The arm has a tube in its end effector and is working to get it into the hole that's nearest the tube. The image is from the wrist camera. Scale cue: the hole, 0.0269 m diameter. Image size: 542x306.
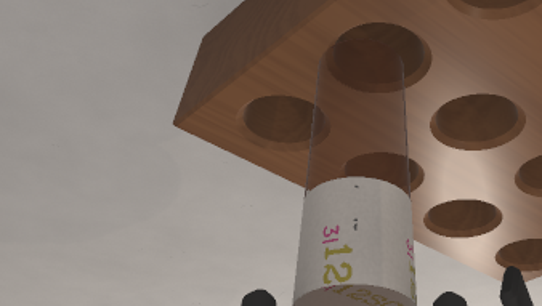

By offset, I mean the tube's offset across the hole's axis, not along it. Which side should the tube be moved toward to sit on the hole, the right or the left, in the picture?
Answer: right

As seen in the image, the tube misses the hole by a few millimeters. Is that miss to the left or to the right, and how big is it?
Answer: To the left, 5.1 mm

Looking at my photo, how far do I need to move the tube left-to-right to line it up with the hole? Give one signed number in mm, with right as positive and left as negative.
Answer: +5.1 mm

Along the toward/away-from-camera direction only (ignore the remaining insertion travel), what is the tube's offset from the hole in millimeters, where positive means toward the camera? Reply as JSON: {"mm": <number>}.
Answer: {"mm": -2.2}
